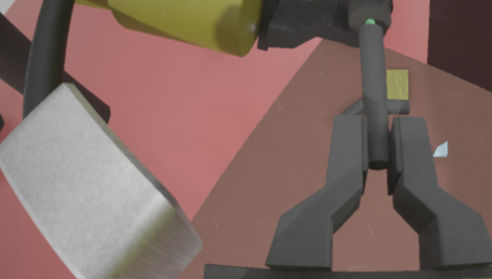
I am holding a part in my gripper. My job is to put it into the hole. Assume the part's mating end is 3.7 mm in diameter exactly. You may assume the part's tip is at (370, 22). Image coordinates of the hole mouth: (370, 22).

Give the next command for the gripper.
It's lined up and straight, so push it straight in.
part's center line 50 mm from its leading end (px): (376, 126)
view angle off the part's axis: 42 degrees
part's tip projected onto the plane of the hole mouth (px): (370, 21)
